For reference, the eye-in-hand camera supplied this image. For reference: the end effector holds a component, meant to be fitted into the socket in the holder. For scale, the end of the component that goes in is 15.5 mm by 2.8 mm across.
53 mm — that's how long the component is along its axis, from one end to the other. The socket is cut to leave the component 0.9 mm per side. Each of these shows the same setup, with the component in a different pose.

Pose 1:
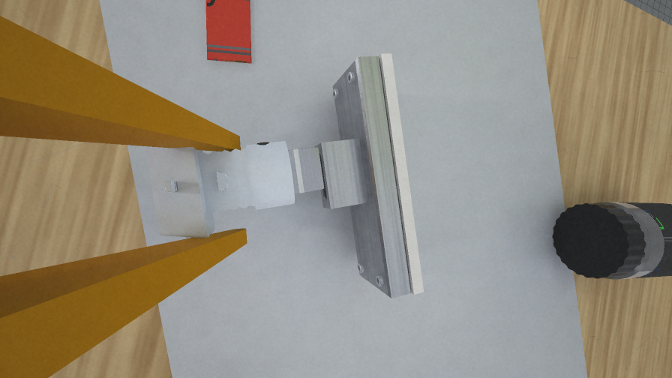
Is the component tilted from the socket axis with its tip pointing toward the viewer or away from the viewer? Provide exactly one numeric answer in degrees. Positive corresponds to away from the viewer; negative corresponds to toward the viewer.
0.0
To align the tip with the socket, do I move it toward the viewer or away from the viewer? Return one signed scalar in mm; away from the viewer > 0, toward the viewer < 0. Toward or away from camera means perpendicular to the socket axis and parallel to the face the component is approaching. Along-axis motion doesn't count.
+6.2
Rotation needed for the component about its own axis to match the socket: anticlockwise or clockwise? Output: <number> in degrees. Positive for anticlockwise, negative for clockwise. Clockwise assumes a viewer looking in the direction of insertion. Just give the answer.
0.0
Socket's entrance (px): (322, 176)

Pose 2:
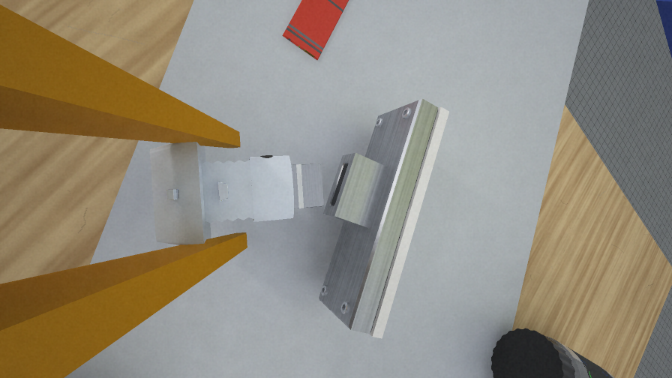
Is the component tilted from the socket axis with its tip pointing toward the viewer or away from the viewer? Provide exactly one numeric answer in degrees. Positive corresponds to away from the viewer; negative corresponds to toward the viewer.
-2.6
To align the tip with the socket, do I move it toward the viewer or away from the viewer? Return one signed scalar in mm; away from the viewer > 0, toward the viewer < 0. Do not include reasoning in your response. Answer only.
+2.1
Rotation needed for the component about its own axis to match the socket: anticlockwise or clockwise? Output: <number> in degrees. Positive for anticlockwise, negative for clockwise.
0.0
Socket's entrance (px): (338, 184)

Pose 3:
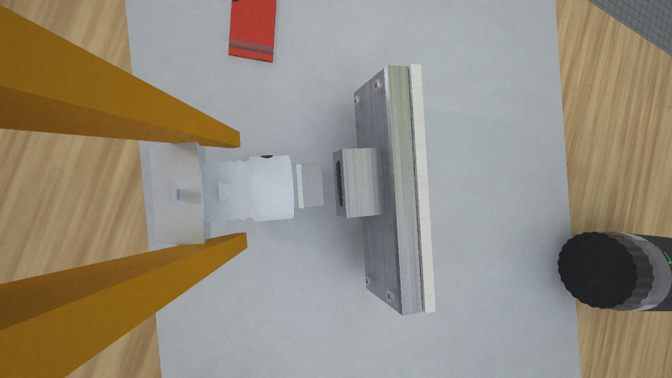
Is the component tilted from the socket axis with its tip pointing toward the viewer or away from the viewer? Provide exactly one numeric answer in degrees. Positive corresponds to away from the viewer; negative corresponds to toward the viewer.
0.0
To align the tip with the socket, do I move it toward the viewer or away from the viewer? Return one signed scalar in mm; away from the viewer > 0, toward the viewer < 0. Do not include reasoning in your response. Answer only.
0.0
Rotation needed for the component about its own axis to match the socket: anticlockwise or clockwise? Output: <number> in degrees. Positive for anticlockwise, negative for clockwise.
0.0
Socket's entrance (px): (339, 183)

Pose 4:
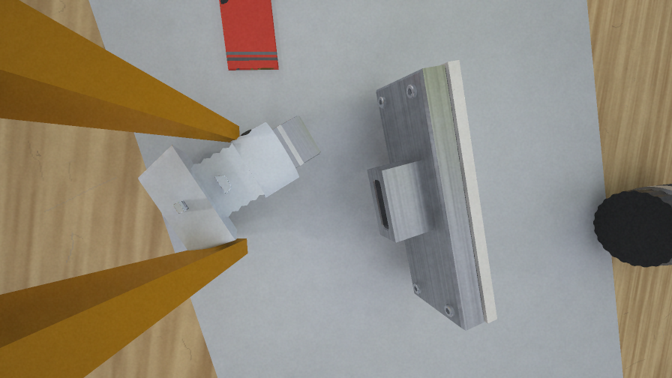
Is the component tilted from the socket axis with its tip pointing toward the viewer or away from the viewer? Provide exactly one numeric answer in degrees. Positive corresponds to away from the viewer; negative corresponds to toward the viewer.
-1.1
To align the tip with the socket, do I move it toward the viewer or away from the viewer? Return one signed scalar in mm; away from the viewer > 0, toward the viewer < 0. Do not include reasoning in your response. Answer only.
-12.1
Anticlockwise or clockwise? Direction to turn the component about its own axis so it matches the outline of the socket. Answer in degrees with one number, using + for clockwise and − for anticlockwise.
+5.5
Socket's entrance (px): (380, 204)

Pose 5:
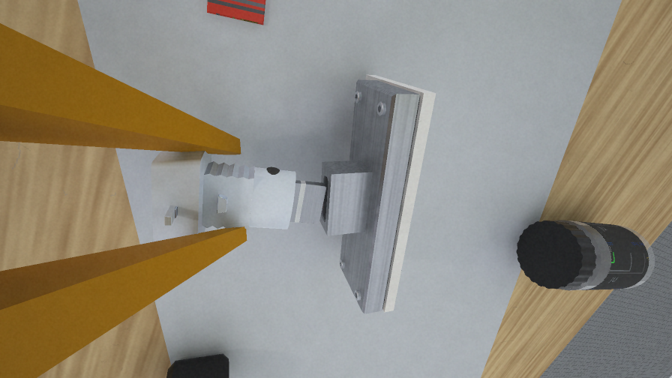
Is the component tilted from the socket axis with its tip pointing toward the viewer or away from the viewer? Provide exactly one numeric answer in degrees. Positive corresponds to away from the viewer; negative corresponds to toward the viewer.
-0.9
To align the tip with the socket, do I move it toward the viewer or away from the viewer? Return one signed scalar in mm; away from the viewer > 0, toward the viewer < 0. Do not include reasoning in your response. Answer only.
+0.4
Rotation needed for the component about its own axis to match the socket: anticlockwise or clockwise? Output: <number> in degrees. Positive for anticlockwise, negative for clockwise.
+0.7
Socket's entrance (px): (324, 199)

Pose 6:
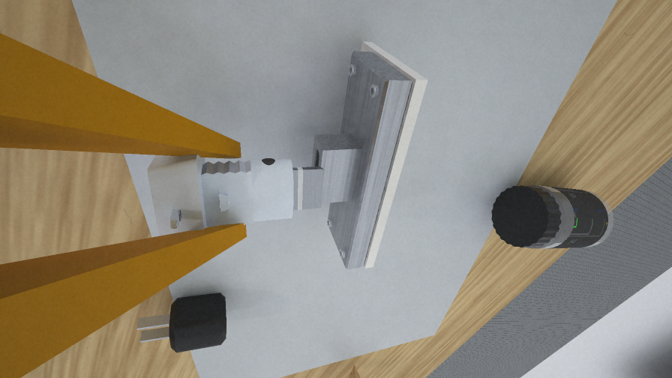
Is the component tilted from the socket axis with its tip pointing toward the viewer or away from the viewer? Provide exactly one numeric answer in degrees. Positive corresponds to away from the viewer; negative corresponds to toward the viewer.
-0.9
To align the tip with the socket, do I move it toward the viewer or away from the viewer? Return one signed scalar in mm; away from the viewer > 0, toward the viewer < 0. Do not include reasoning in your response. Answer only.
+7.8
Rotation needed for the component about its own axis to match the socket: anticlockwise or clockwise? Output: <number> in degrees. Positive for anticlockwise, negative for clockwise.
-13.3
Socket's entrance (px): (315, 170)

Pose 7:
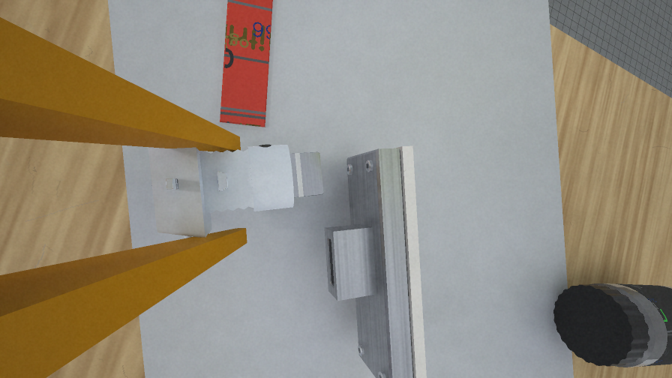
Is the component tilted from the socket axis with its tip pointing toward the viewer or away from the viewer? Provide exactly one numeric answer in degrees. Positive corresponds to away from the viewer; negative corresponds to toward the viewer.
-0.2
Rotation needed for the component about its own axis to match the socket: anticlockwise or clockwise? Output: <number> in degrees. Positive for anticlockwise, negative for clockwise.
-0.1
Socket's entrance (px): (330, 262)
